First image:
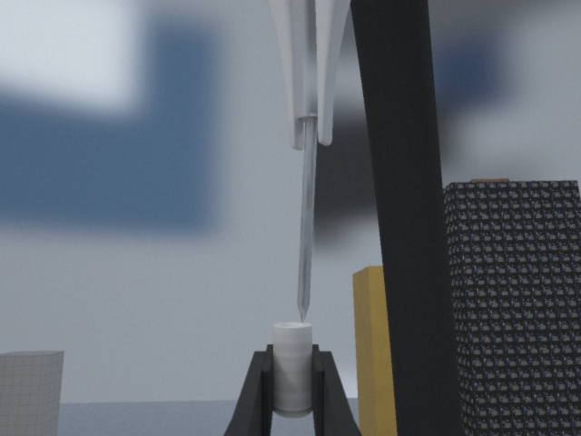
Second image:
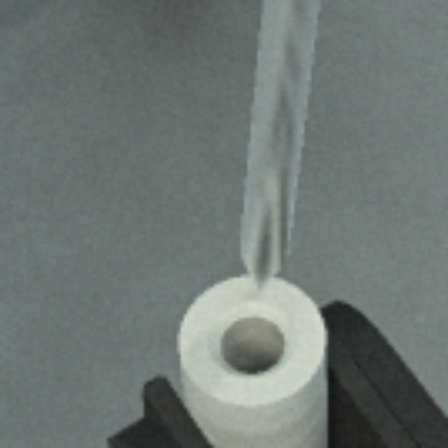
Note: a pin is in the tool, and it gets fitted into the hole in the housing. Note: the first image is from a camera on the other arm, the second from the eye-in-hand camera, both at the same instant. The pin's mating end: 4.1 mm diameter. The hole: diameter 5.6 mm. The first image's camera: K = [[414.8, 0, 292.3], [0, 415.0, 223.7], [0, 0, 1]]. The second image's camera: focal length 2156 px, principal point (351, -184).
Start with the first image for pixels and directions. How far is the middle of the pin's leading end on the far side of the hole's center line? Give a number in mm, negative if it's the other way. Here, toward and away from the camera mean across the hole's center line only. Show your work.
The first image: tip at (302, 322), hole at (292, 324)
The second image: tip at (260, 287), hole at (252, 338)
Let g be the gap along the axis, d the offset away from the first image's camera, and s the offset to the right in the first image
s ≈ 3.3 mm
In the first image it looks 0.7 mm out along the axis: 0.99 g + 0.14 d = 0.7
In the second image it looks 4.3 mm out along the axis: 0.51 g + 0.75 d + 0.42 s = 4.3
Solving: g = 0.2 mm, d = 3.8 mm
Answer: 3.8
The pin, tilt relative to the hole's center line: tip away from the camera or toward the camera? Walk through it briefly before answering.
Tip at (302, 322)
50 mm back along its center line: (309, 172)
If it were straight, that would be at (301, 174)
The difference has a component of 2.6 px toward the camera
At about 0.64 px/mm, that's 2.6 / 0.64 = 4.1 mm
Its tail end leans asin(4.1 / 50) = 5° that way, so its tip points away from the camera
Answer: Away
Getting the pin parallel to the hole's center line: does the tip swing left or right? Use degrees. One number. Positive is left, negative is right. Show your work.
Tip at (302, 322)
50 mm back along its center line: (309, 172)
If it were straight, that would be at (301, 174)
The difference has a component of 7.7 px right
At about 2.95 px/mm, that's 7.7 / 2.95 = 2.6 mm
Its tail end leans asin(2.6 / 50) = 3° that way, so its tip points left
Answer: -3
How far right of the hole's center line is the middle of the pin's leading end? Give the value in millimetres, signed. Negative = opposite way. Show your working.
Tip at (302, 322), hole at (292, 324)
Gap along the axis ≈ 0.2 mm
Pushed straight in, it lands at (302, 323)
Its miss has a component of 10.0 px right
Scale that way ≈ 3.05 px/mm
Offset = 10.0 / 3.05 = 3.3 mm
Answer: 3.3
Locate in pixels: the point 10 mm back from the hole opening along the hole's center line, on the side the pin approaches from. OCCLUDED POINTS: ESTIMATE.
(292, 293)
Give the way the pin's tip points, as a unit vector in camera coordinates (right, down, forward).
[-0.05, 1.00, -0.01]
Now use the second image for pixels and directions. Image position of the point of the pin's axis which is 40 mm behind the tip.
(290, 12)
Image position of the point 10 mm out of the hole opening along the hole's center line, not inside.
(247, 275)
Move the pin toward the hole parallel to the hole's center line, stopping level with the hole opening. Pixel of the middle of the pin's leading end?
(260, 288)
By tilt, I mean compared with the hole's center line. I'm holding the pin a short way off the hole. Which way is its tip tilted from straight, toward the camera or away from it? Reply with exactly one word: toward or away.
away
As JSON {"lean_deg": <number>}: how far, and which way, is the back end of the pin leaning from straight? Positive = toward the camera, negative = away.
{"lean_deg": 3}
